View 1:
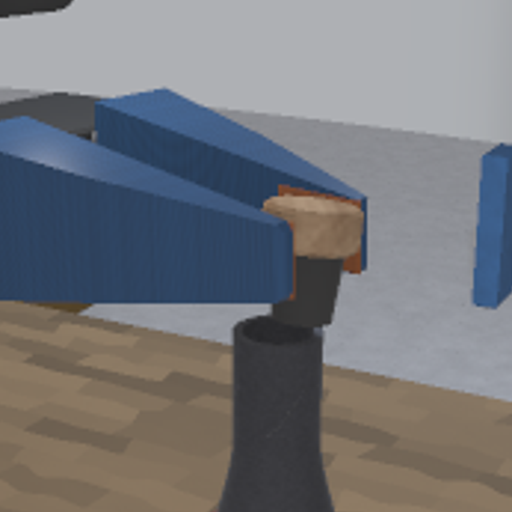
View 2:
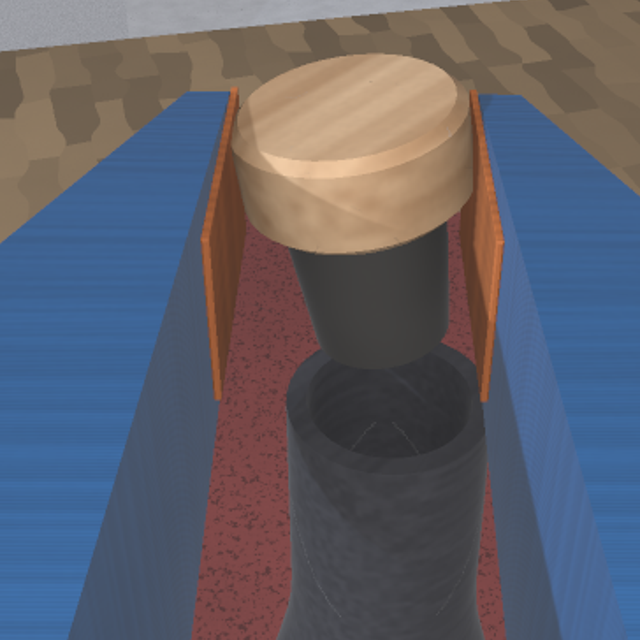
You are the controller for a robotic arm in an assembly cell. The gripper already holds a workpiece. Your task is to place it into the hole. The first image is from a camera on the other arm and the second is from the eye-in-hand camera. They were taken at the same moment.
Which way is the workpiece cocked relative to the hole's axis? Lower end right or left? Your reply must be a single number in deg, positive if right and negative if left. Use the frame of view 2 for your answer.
8.5
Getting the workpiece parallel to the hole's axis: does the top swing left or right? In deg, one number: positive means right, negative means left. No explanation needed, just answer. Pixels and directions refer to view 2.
8.5
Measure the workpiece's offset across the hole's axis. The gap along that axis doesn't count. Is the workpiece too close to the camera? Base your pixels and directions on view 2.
No.
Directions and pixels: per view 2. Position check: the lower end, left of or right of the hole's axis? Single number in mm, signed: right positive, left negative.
-0.9
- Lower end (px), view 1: (301, 318)
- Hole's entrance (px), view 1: (277, 330)
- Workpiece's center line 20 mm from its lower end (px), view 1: (311, 227)
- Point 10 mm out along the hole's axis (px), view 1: (278, 287)
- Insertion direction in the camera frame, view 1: [-0.03, 0.91, 0.41]
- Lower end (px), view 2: (382, 323)
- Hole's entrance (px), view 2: (389, 397)
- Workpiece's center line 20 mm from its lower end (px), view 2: (354, 151)
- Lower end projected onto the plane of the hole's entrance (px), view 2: (381, 356)
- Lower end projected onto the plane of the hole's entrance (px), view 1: (300, 337)
